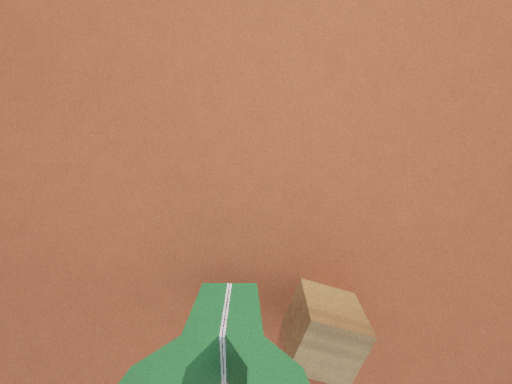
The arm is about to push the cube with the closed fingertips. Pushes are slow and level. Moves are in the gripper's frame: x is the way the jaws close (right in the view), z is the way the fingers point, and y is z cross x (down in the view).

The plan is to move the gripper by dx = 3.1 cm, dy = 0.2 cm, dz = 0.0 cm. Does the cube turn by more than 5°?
Yes
